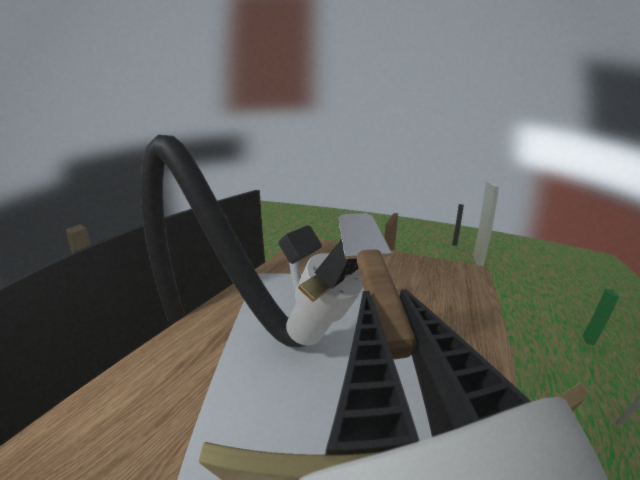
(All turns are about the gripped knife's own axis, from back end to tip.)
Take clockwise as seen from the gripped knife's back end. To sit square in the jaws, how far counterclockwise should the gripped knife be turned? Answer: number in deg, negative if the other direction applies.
-4
